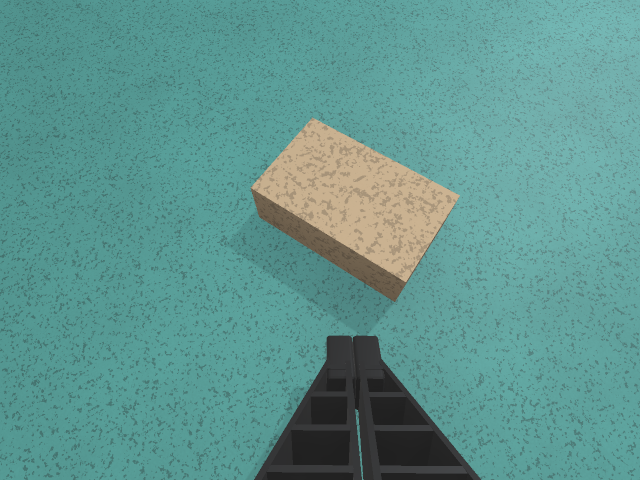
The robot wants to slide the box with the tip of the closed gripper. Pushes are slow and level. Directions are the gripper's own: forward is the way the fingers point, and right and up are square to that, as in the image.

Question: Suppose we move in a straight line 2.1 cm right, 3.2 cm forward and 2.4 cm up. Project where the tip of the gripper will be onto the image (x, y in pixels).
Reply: (401, 248)

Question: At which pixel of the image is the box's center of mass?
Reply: (352, 207)

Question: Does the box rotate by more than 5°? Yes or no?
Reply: Yes
